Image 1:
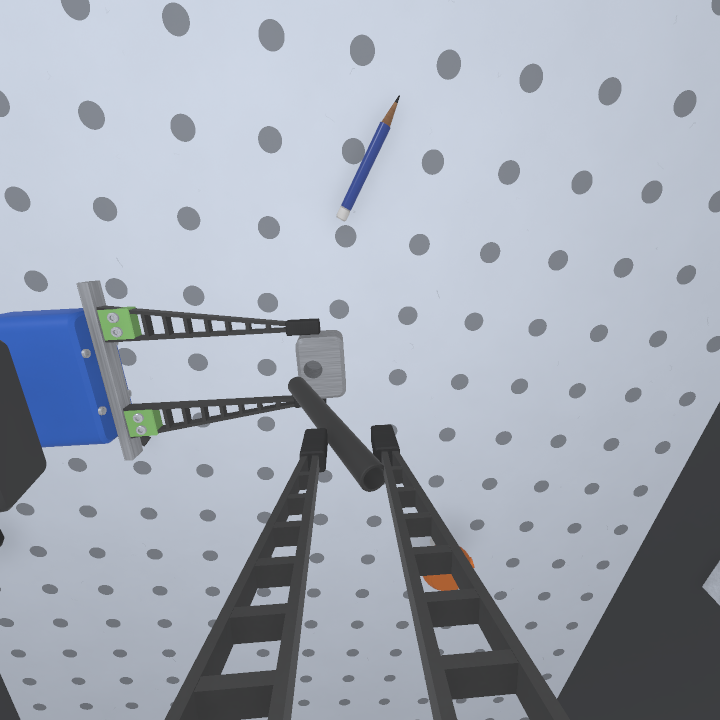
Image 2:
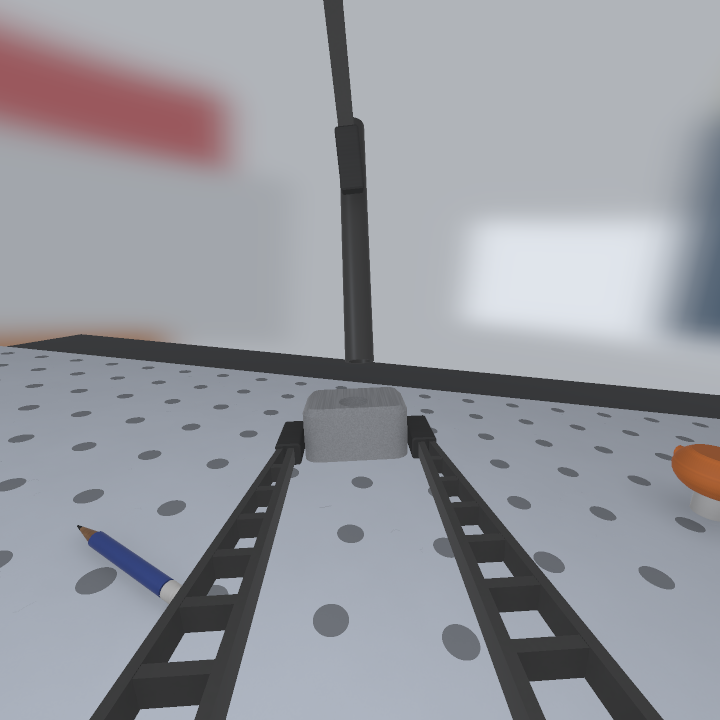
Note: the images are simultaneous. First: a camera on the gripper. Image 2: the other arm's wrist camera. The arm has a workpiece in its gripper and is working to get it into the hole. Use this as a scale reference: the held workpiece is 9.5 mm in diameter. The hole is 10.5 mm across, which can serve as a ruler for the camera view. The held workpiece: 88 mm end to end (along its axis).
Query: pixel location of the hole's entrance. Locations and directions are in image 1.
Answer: [313, 369]
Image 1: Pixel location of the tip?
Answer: [296, 385]
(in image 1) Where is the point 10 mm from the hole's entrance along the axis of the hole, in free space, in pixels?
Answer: [311, 375]
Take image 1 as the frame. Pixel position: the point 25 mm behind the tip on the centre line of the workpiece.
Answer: [311, 403]
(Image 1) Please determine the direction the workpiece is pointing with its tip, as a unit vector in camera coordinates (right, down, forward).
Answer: [-0.43, -0.25, 0.87]
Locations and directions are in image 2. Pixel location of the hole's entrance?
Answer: [353, 401]
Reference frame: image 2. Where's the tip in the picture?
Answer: [359, 361]
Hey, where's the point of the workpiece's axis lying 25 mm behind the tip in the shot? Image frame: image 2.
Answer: [357, 289]
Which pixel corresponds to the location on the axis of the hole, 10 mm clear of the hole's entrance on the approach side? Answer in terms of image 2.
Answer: [352, 374]
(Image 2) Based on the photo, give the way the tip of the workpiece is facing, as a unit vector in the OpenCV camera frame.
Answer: [0.04, 0.98, -0.18]
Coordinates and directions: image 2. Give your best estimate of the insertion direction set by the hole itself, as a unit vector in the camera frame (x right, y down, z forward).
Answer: [0.03, 0.98, 0.20]
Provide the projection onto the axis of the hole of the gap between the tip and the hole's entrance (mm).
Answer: 16.2
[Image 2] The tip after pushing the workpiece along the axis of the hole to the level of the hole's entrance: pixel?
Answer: [361, 408]
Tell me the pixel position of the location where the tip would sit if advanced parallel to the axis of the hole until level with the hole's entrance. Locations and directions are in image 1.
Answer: [300, 374]
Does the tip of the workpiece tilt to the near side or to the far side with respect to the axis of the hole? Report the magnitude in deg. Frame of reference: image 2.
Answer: 22° to the near side
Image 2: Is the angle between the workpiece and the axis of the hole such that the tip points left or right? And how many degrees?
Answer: 0°
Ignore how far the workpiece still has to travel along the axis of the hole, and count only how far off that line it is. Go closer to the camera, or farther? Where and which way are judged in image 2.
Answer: Farther.
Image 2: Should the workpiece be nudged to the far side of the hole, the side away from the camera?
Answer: Yes
